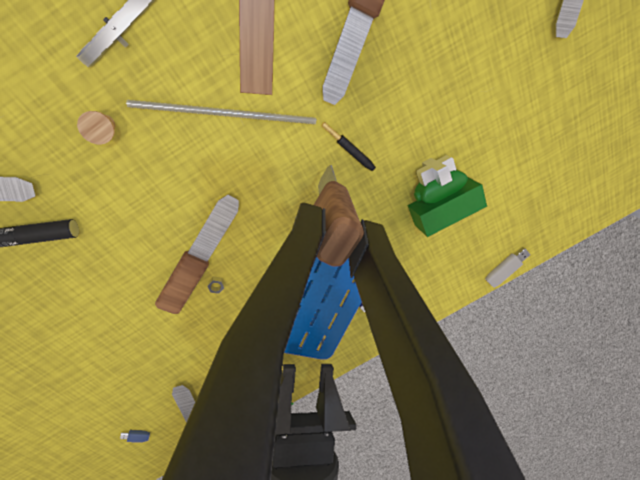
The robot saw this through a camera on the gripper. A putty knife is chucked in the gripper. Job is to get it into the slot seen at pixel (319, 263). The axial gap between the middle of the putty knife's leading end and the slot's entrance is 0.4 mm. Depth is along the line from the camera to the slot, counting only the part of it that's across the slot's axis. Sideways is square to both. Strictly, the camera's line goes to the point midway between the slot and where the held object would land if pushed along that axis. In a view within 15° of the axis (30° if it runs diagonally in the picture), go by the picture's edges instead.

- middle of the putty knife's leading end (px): (324, 172)
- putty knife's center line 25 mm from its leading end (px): (326, 182)
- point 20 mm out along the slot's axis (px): (324, 276)
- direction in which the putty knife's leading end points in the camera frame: [-0.05, -0.42, 0.90]
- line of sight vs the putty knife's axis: 14 degrees
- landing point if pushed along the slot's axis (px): (324, 172)
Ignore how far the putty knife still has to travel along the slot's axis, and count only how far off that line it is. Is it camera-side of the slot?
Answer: Yes.
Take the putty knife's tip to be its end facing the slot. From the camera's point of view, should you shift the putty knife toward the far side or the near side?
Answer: The far side
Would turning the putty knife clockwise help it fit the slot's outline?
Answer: No.
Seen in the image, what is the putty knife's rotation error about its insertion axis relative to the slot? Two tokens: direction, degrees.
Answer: clockwise 7
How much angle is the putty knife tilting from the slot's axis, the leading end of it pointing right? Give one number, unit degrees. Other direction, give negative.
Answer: 7
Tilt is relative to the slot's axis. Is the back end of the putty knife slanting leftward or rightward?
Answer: It slants leftward.
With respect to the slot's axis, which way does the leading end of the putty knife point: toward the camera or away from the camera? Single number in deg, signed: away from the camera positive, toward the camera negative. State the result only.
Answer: 5
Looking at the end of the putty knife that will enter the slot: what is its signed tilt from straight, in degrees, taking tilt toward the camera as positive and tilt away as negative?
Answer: -5°
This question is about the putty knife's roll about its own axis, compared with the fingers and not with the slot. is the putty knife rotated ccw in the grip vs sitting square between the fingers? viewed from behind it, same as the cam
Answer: no
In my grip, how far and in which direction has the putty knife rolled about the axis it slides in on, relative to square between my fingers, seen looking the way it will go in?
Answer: 13° clockwise
